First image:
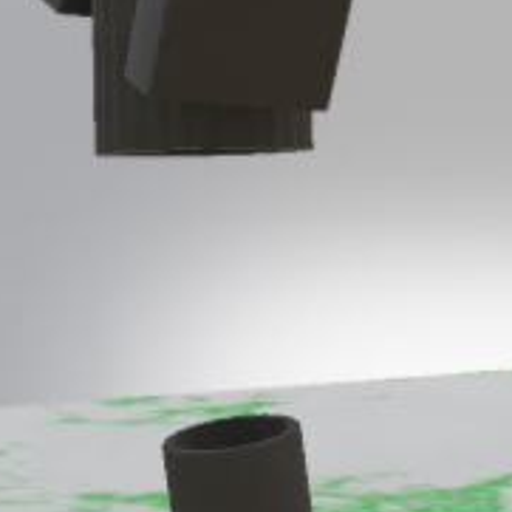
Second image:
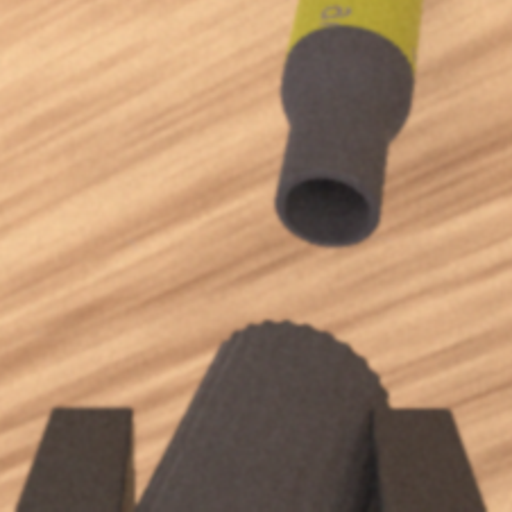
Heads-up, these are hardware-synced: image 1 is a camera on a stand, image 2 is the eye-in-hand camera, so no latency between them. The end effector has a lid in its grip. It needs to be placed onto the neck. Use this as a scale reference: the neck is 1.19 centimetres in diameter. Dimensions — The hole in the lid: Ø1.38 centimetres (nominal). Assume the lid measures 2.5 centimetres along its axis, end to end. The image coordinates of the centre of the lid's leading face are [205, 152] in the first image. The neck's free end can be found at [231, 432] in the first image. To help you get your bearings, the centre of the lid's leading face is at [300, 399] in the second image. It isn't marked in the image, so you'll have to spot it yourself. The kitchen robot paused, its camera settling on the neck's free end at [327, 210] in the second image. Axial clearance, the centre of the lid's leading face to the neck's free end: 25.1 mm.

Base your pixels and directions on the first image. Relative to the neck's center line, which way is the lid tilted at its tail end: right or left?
Right
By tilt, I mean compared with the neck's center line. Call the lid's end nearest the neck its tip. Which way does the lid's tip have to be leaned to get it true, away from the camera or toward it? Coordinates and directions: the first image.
Away
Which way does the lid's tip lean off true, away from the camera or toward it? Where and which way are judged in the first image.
Toward
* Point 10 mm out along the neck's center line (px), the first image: [216, 322]
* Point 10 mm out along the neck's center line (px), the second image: [315, 281]
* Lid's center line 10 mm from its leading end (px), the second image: [266, 479]
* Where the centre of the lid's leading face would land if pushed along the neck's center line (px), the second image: [331, 205]
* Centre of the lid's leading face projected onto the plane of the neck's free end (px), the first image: [243, 431]
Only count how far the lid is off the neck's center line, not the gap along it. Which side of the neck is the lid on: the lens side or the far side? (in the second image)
the lens side
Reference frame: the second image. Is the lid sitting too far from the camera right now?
No
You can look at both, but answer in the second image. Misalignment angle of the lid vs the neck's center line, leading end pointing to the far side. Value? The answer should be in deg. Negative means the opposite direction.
8
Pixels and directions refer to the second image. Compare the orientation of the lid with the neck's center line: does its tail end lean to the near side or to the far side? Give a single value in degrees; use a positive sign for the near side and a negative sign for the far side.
8
